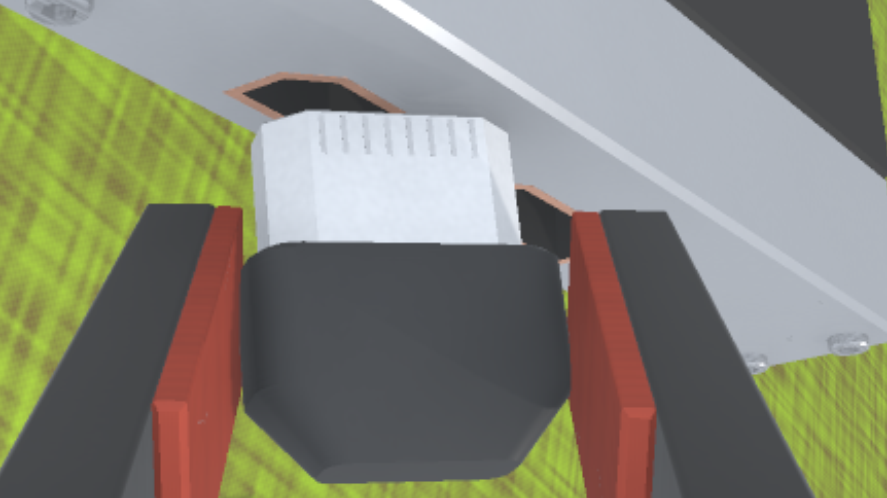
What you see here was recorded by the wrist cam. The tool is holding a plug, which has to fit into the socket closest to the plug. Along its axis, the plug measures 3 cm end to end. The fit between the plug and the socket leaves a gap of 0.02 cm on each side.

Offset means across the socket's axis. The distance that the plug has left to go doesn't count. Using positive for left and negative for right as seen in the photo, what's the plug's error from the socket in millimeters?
-2.3 mm

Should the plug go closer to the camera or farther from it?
Farther

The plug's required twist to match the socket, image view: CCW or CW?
CW

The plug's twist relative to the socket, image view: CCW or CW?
CCW

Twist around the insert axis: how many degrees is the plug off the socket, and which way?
38°, counterclockwise

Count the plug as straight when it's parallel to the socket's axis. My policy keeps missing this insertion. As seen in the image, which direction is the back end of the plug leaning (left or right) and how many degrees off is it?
Right, 4 degrees
